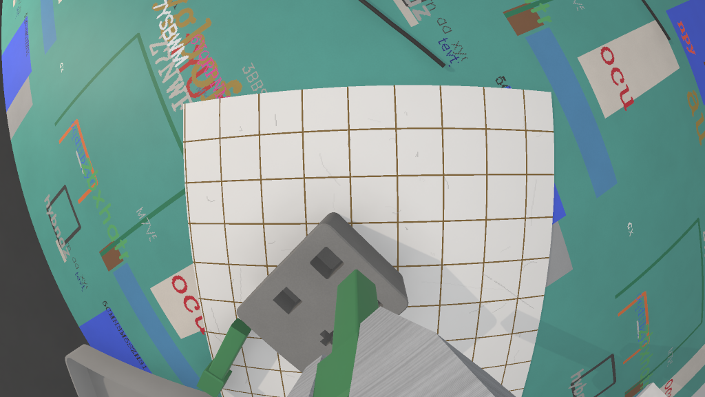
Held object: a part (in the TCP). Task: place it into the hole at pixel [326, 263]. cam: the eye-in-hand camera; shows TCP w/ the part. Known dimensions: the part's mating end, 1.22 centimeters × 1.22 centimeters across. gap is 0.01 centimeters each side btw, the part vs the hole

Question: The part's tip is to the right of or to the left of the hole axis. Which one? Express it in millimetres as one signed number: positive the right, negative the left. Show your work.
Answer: Leading end at [356, 286], hole at [326, 263]
Gap along the axis ≈ 18.2 mm
Pushed straight in, it lands at [358, 272]
Its miss has a component of 33.2 px to the right
Scale that way ≈ 2.07 px/mm
Offset = 33.2 / 2.07 = 16.0 mm
=> +16.0
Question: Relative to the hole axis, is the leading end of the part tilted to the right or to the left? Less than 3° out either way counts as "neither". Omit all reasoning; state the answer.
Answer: left
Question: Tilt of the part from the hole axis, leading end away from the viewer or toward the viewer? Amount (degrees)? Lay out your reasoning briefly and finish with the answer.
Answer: If it were straight, the part would be seen about 22° from end-on
It's seen about 28° from end-on
Its back end leans 28 - 22 = 6° away from the viewer, so its leading end points toward the viewer
=> 6° toward
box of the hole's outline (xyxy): [308, 245, 344, 280]
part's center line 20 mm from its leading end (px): [357, 311]
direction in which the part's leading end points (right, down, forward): [0.00, -0.22, 0.98]
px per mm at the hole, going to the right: 2.1
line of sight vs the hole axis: 20°
